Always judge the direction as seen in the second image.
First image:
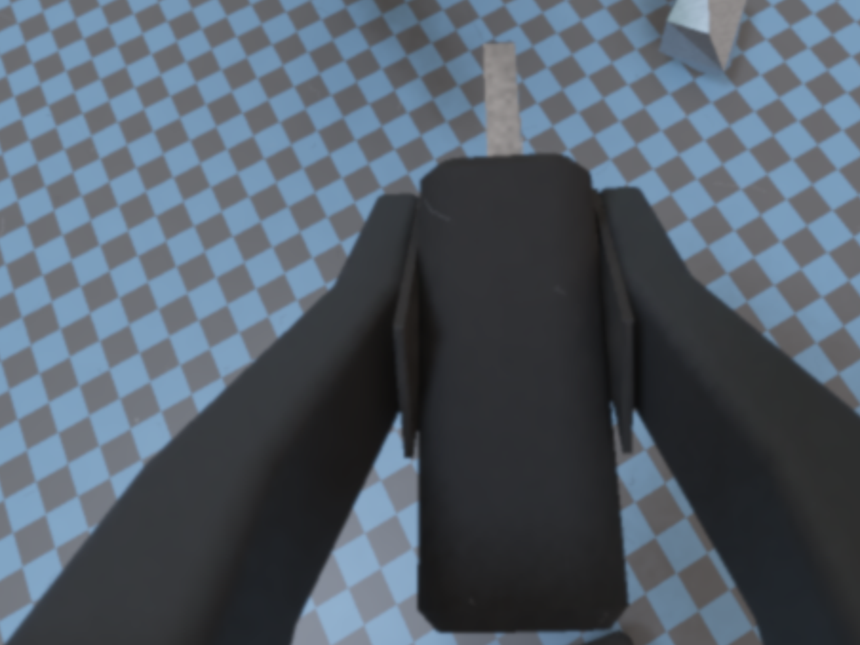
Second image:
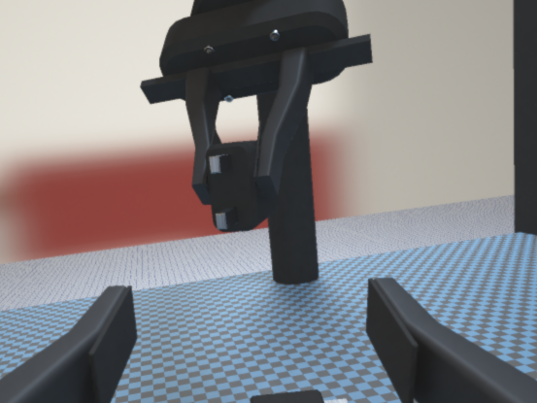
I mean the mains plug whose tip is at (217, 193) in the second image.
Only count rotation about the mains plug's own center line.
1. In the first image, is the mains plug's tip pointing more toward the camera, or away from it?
Away
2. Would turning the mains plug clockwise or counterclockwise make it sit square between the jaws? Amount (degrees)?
Counterclockwise, 2°
